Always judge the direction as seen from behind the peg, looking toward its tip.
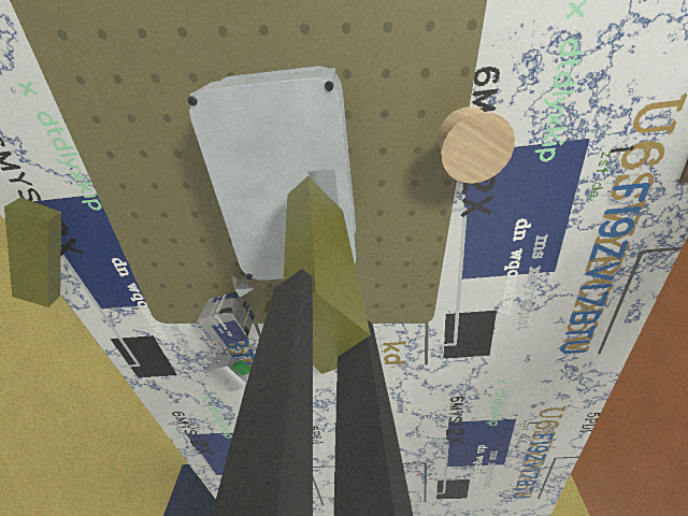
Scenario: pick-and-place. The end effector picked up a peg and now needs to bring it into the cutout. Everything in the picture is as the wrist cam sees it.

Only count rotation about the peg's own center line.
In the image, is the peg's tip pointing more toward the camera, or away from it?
away
